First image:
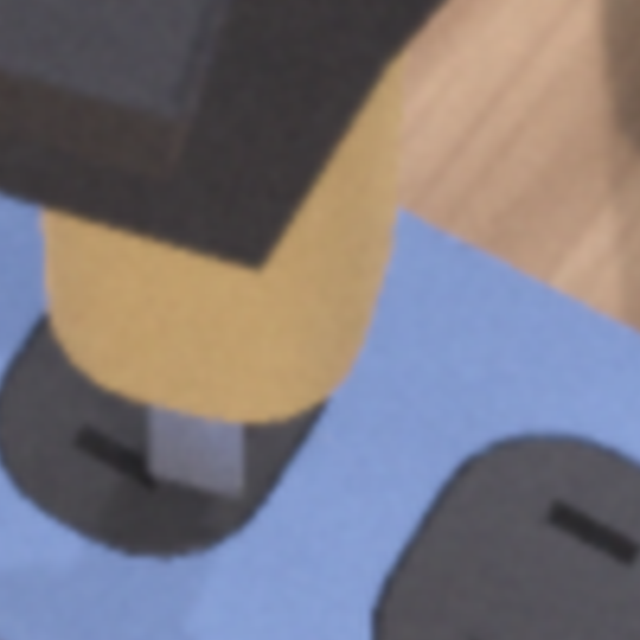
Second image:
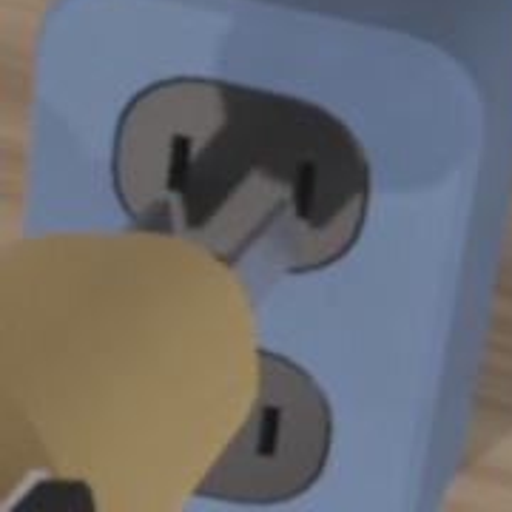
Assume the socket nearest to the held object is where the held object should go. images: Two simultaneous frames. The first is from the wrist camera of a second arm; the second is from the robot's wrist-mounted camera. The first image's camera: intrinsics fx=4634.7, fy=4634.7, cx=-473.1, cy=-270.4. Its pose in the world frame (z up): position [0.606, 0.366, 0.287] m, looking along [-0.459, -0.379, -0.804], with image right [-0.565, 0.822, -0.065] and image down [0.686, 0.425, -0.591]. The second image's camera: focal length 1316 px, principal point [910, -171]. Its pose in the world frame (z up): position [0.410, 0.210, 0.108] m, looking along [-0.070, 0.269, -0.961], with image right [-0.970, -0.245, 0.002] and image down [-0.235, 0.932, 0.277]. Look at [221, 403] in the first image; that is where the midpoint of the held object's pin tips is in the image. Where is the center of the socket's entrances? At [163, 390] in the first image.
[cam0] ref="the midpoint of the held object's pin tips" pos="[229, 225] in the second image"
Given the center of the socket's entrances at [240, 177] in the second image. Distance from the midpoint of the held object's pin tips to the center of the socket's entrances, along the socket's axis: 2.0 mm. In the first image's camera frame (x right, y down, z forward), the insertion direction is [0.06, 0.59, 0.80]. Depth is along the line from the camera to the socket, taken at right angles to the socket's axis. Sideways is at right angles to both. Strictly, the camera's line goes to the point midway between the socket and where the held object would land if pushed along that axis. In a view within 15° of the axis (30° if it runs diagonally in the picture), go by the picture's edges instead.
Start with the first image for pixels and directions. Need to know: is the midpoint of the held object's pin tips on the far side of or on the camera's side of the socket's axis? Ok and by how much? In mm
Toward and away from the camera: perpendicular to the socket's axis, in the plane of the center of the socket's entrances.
Camera's side, 1.5 mm
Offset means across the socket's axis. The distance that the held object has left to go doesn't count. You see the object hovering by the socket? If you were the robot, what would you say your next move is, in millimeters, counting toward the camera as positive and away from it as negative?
-1.5 mm
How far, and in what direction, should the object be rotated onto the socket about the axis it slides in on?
14 degrees clockwise
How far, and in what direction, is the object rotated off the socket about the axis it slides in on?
14 degrees counterclockwise
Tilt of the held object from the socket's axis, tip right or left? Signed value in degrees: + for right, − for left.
3
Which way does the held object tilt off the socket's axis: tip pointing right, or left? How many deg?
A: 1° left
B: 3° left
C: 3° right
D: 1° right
C
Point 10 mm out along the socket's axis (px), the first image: [169, 322]
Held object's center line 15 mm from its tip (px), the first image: [221, 296]
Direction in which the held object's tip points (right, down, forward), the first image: [0.12, 0.61, 0.79]
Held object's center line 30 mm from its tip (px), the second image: [44, 418]
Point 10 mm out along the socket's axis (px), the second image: [190, 232]
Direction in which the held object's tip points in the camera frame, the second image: [-0.01, -0.22, 0.98]
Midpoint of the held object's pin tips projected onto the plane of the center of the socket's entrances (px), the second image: [239, 214]
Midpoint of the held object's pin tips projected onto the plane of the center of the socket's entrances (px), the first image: [219, 416]
